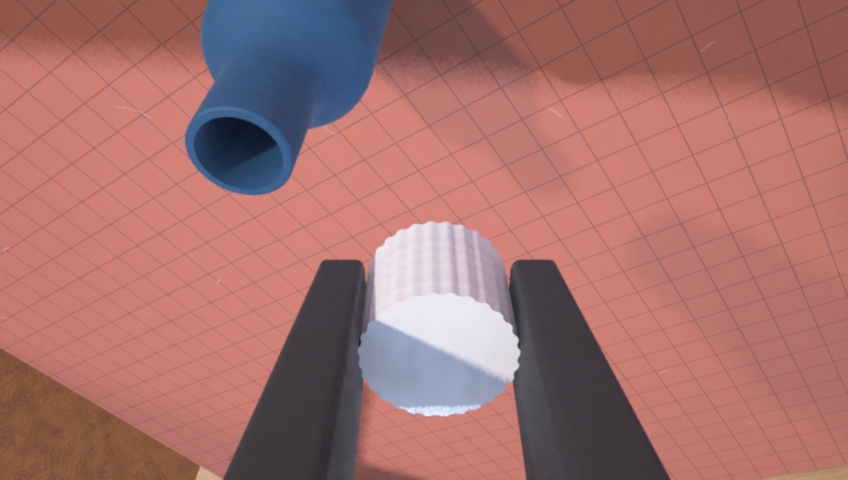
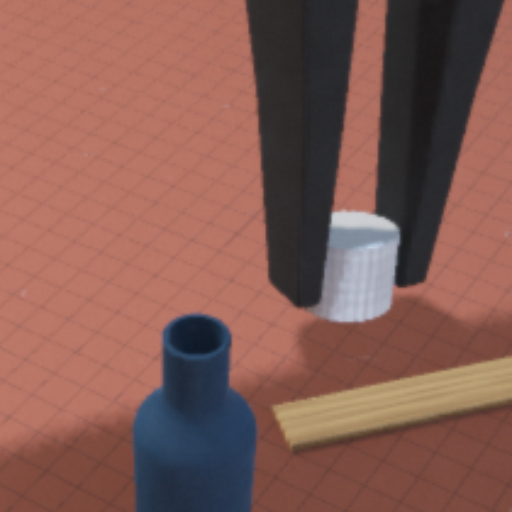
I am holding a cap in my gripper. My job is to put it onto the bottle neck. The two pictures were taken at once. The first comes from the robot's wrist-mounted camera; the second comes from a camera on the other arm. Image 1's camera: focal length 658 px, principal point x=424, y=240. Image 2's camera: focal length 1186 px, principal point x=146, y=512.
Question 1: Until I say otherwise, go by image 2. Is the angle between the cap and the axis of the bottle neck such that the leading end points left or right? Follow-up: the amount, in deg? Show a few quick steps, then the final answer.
Leading end at x=344, y=300
10 mm back along its center line: x=348, y=264
If it were straight, that would be at x=349, y=269
The difference has a component of 1.1 px left
At about 4.08 px/mm, that's 1.1 / 4.08 = 0.3 mm
Its back end leans asin(0.3 / 10) = 2° that way, so its leading end points right
So: Right, 2 degrees
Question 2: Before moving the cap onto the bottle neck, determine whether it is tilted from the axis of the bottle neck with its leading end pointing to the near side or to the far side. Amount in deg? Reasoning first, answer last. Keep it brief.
If it were straight, the cap would be seen about 50° from end-on
It's seen about 64° from end-on
Its back end leans 64 - 50 = 14° to the far side, so its leading end points to the near side
So: Near side, 14 degrees
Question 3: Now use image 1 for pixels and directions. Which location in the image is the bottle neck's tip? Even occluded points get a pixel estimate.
x=238, y=154
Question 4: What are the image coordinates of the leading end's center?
x=436, y=281
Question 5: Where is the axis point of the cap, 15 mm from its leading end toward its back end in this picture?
x=438, y=340
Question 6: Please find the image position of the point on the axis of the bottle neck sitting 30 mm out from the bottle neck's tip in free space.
x=174, y=288
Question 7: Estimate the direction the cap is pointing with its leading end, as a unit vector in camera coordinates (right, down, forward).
[0.00, -0.52, 0.85]
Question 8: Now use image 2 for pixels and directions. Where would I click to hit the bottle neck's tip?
x=196, y=335
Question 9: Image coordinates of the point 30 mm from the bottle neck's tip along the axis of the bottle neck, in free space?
x=198, y=242
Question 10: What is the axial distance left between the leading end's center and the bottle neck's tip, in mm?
12.2 mm
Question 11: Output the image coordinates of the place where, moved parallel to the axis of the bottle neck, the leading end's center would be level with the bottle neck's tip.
x=339, y=336
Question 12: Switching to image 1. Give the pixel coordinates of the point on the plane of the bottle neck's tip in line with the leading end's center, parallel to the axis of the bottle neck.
x=441, y=231
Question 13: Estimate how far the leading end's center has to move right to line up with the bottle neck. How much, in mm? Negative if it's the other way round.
-37.1
